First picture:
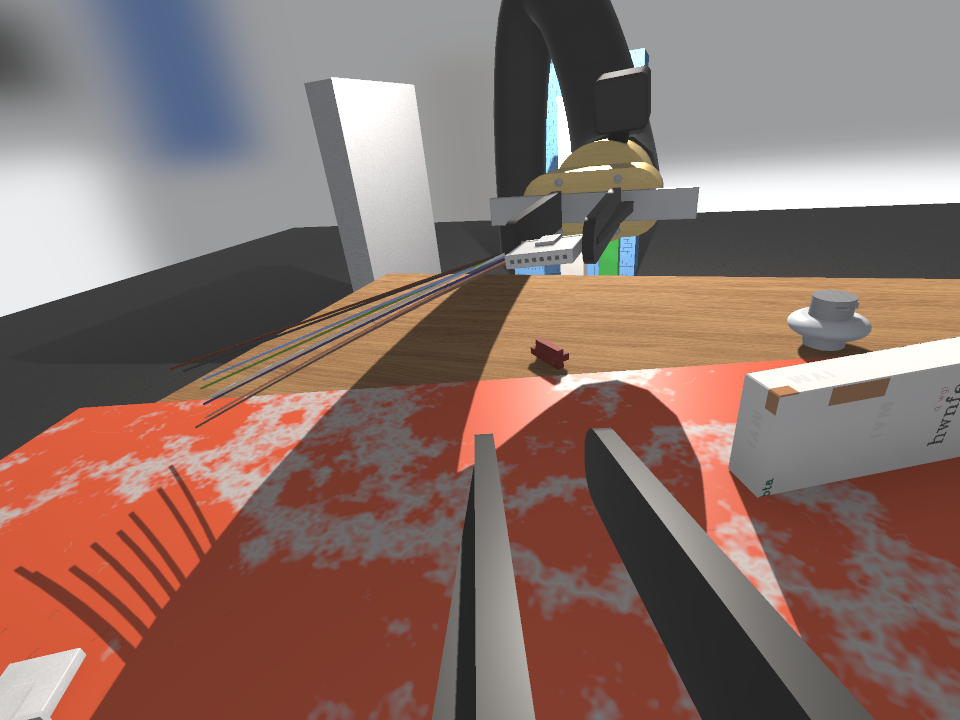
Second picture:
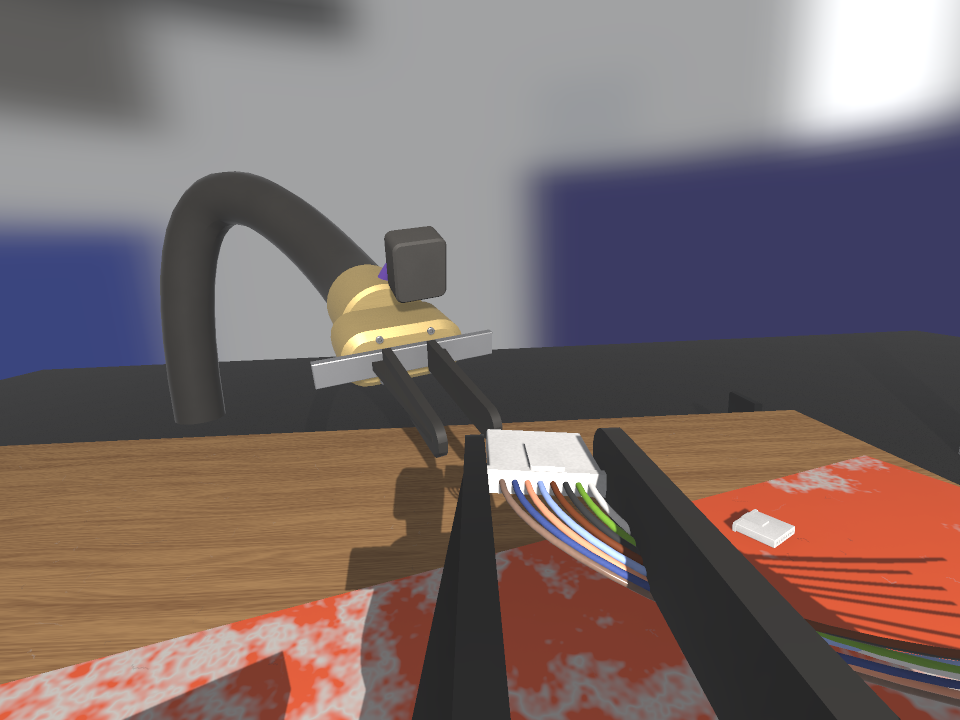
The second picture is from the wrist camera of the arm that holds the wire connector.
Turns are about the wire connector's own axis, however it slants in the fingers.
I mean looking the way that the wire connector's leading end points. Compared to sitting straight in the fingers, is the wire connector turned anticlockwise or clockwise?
Clockwise
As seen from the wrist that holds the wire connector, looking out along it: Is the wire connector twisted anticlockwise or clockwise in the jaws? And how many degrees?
Clockwise, 6°
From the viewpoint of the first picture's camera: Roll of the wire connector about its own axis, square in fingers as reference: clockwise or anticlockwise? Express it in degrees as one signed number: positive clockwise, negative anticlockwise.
-6
